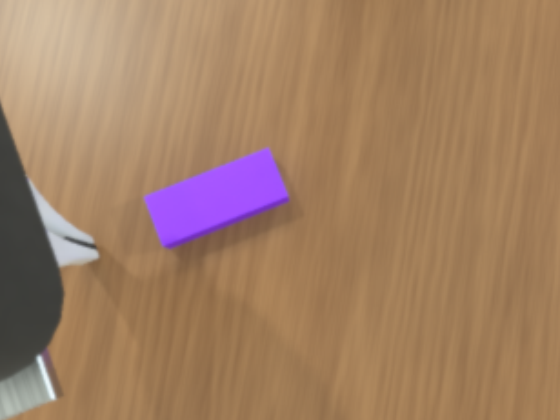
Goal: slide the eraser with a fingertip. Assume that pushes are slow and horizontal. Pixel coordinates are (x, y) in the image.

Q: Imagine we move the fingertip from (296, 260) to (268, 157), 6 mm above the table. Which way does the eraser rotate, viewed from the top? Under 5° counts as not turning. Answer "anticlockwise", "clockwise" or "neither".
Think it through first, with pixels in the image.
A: In the image, it goes mostly up.
The center of mass is at (218, 199).
The push's line passes right of the center of mass.
Pushing up, right of the center of mass, turns it counterclockwise.
Answer: anticlockwise
